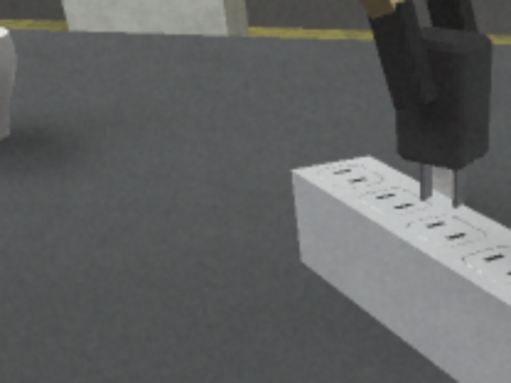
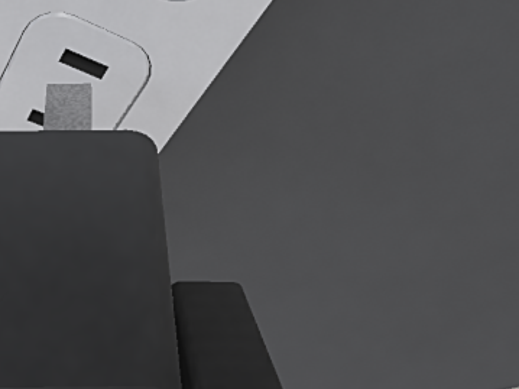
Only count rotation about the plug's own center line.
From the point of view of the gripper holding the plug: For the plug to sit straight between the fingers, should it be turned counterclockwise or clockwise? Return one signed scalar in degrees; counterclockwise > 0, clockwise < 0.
-4
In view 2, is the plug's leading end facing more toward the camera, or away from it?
Away
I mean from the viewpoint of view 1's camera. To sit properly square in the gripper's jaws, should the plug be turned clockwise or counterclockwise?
Clockwise
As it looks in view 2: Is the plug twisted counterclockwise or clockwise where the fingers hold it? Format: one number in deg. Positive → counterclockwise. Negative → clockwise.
+4
